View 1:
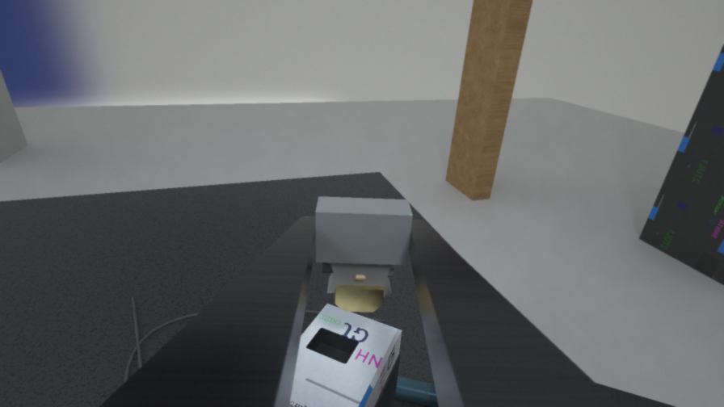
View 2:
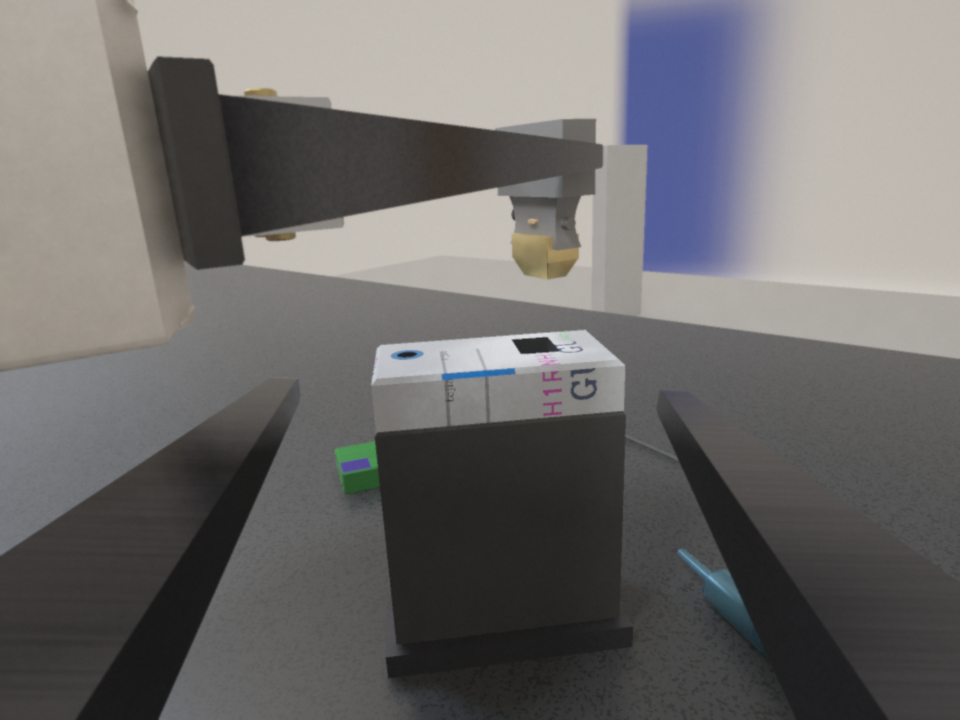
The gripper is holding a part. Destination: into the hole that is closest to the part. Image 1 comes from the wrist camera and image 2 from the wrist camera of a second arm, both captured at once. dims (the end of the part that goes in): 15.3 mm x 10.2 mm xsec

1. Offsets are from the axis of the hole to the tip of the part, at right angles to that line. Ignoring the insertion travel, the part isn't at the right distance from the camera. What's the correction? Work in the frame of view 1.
Move it farther from the camera.
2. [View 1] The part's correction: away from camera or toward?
Away from the camera.
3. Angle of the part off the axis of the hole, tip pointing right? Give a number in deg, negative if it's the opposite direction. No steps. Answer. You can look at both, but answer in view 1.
0
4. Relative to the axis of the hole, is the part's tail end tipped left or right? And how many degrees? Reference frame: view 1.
0°
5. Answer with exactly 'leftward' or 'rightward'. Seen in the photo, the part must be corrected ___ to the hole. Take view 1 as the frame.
leftward
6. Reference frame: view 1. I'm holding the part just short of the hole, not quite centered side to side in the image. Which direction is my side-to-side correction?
Leftward.
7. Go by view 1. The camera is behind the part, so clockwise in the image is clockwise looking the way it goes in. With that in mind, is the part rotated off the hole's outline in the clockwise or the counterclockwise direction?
It's rotated off in the counterclockwise direction.
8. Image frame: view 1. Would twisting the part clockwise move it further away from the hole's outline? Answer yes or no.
No
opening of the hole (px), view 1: (332, 344)
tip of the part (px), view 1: (358, 305)
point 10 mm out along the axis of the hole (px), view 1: (332, 324)
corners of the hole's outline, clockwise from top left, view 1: (320, 327), (359, 342), (345, 364), (305, 347)
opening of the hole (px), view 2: (534, 345)
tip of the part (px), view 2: (544, 275)
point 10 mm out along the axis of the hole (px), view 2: (534, 311)
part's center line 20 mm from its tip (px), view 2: (543, 196)
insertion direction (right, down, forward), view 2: [0.04, 0.95, 0.30]
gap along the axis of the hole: 21.4 mm
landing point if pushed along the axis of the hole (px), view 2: (545, 353)
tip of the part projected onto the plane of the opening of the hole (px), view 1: (356, 351)
